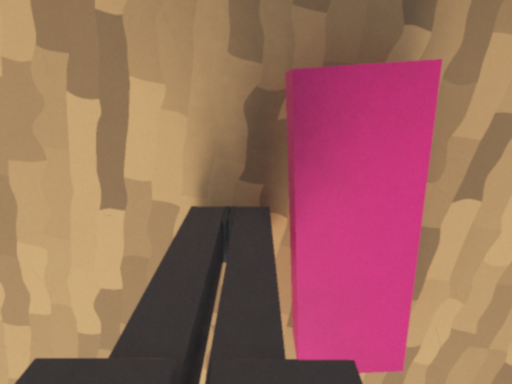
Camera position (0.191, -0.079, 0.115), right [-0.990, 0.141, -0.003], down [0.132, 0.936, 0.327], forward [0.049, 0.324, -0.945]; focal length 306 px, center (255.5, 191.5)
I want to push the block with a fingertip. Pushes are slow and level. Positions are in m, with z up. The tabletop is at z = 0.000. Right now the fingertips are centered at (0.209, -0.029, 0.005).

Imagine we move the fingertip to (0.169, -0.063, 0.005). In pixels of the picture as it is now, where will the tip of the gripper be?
(327, 125)

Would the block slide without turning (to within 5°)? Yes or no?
No

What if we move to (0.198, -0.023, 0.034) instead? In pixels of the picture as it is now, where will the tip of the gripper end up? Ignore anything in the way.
(259, 279)

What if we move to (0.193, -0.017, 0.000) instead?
(273, 242)
